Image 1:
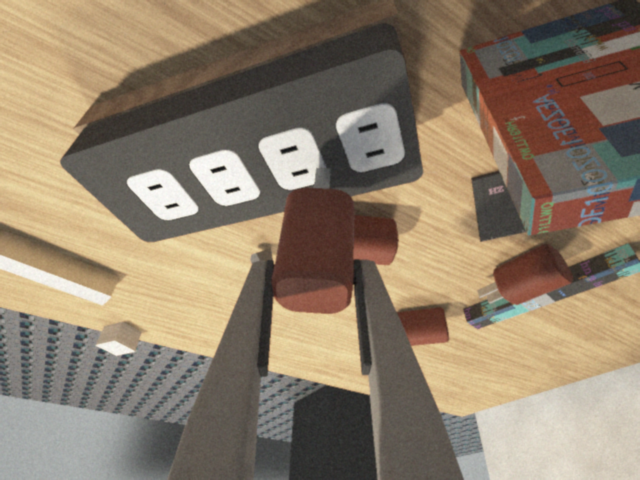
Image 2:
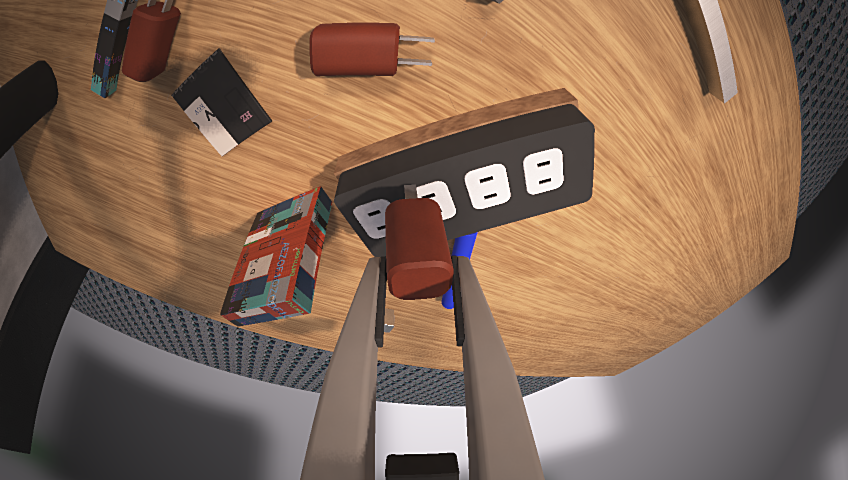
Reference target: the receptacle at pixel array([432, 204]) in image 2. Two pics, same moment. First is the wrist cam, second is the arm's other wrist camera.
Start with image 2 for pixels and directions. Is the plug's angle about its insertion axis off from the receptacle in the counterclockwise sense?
No.
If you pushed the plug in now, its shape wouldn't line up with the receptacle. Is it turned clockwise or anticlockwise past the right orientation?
It's turned clockwise past it.
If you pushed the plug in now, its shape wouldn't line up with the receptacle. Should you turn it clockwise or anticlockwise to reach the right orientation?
Turn it anticlockwise.
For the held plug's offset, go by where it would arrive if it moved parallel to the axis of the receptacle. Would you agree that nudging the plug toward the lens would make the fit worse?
Yes
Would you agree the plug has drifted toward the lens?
Yes
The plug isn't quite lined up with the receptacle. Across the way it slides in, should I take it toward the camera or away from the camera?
away
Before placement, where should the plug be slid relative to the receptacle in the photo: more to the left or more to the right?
It should be slid more to the right.
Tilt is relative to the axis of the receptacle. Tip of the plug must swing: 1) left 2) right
2
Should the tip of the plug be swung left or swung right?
It should be swung right.
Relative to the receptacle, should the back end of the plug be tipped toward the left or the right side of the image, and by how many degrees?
Toward the left side, 3 degrees
